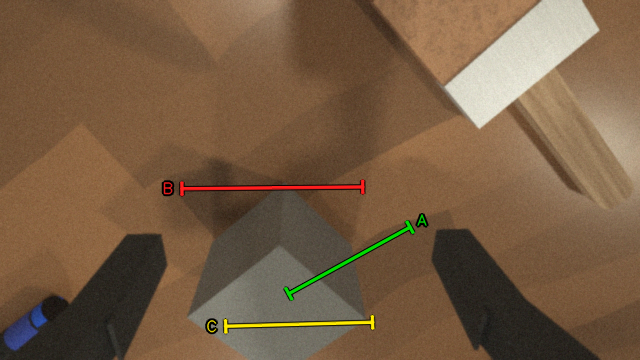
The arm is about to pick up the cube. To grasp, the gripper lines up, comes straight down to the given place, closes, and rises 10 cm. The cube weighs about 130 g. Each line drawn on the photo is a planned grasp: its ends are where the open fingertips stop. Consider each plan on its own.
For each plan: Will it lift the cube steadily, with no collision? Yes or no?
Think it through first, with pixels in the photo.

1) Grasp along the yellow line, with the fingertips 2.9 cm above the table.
Open fingertips: [225, 326] and [372, 322]
Way in: clear.
The fingers overlap it by 2.4 cm from their tips.
They meet a corner or a slope.
That's too steep for friction to hold.
Answer: No

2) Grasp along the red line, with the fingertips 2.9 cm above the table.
Open fingertips: [181, 188] and [362, 186]
Way in: clear.
Between the pads: nothing. They close 0.7 cm to the side of it.
Answer: No
